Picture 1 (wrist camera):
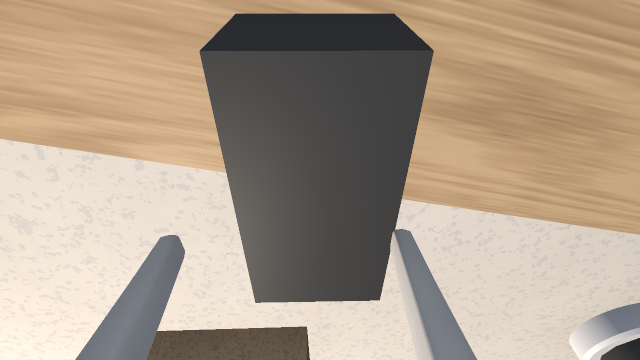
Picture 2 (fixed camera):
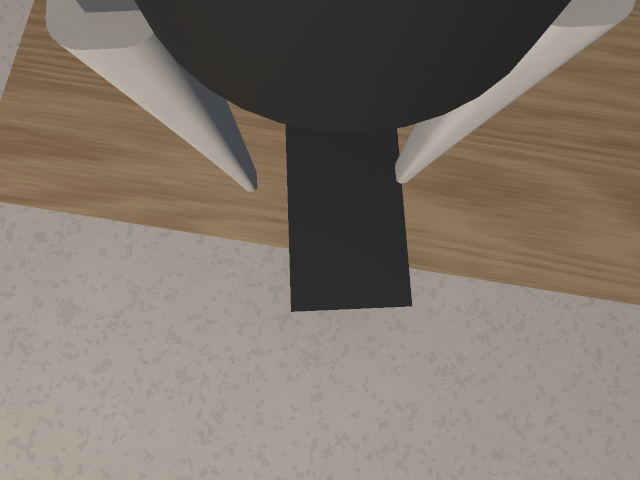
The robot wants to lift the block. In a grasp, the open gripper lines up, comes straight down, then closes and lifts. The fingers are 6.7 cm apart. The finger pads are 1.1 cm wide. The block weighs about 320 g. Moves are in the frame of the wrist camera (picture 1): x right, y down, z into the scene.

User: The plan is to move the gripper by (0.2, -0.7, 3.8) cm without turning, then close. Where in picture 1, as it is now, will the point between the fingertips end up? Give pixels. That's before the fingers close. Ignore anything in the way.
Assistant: (300, 207)

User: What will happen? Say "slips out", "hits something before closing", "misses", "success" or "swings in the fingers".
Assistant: hits something before closing

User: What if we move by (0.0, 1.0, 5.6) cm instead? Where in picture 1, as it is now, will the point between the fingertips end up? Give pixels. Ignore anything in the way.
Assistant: (298, 239)

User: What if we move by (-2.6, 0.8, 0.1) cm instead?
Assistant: (208, 265)
